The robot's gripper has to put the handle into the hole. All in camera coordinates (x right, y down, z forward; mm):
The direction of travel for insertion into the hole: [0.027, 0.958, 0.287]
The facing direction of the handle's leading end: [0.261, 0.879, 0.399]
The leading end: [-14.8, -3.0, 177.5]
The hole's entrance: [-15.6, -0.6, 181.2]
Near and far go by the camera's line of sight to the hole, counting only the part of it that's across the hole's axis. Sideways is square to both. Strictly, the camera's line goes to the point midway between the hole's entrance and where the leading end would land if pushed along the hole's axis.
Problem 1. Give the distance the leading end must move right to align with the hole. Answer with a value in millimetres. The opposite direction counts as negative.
-0.6

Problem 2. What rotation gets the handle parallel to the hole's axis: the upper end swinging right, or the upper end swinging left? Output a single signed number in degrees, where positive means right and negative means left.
14.3

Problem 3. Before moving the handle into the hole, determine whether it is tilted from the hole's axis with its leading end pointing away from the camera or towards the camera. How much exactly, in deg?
Away, 6.4°

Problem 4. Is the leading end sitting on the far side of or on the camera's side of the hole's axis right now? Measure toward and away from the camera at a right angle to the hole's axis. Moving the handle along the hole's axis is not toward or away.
Camera's side
